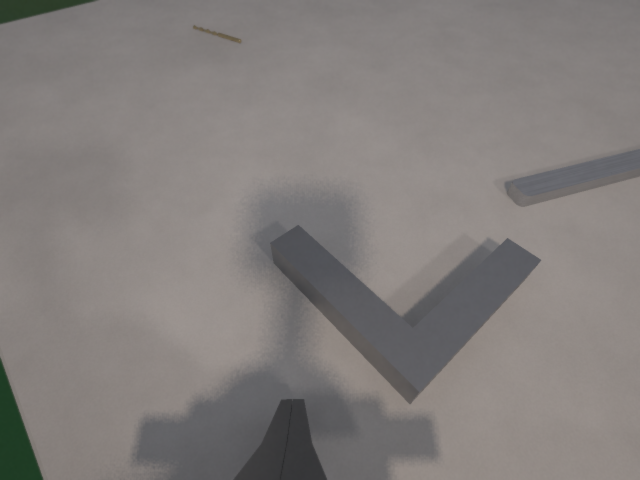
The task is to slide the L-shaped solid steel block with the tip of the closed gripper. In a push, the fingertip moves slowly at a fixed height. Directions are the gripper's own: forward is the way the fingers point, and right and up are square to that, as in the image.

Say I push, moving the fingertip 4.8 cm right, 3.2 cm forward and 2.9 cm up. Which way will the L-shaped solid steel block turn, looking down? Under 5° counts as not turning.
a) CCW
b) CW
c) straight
c

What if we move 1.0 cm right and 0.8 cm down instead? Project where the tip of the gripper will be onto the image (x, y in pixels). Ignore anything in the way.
(319, 423)
